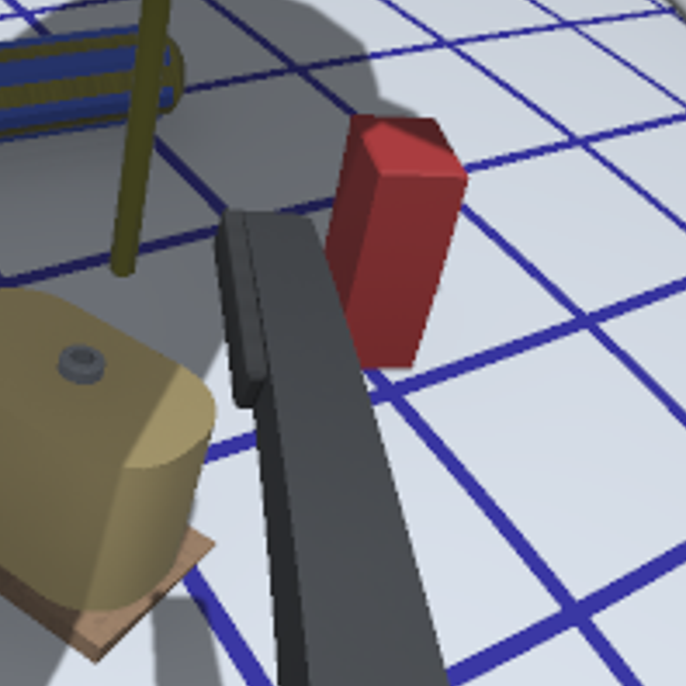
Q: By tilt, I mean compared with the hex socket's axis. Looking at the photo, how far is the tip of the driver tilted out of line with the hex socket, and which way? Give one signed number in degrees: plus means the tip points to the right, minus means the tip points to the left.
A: 2°
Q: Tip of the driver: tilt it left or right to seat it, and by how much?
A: Left by 2°
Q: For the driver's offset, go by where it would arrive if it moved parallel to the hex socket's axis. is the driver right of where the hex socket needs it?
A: yes
